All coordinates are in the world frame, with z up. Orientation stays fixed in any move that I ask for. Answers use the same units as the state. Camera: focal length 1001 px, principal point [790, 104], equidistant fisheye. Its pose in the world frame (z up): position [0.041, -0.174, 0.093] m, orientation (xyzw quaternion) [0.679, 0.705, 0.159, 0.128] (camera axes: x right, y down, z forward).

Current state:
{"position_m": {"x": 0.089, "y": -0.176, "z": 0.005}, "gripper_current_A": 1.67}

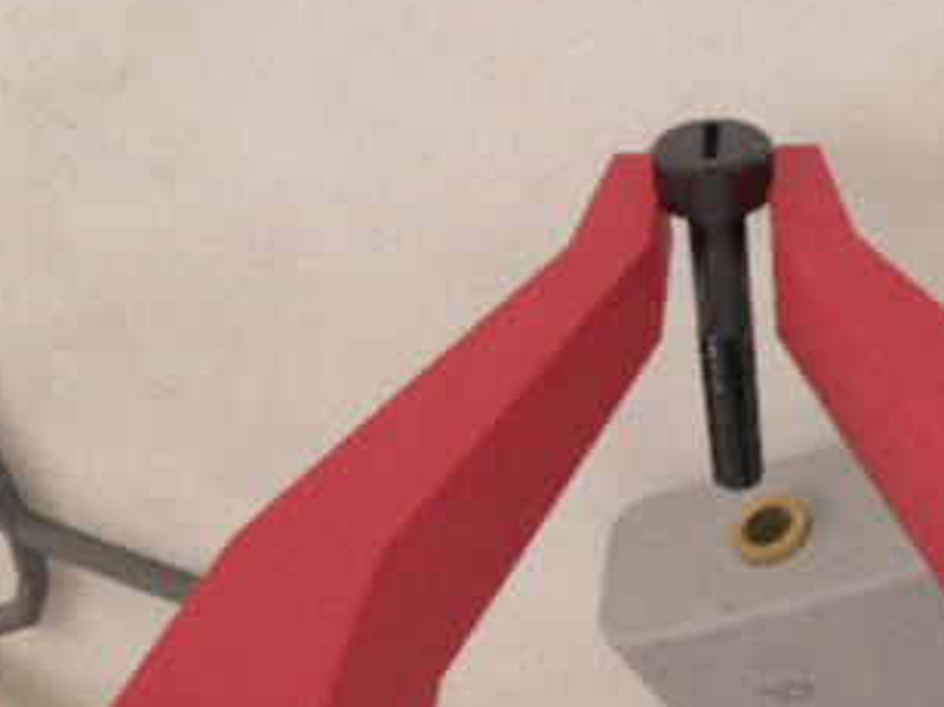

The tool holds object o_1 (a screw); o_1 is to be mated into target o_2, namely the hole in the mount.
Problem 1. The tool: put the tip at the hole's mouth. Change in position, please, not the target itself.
{"x": 0.007, "y": 0.003, "z": 0.001}
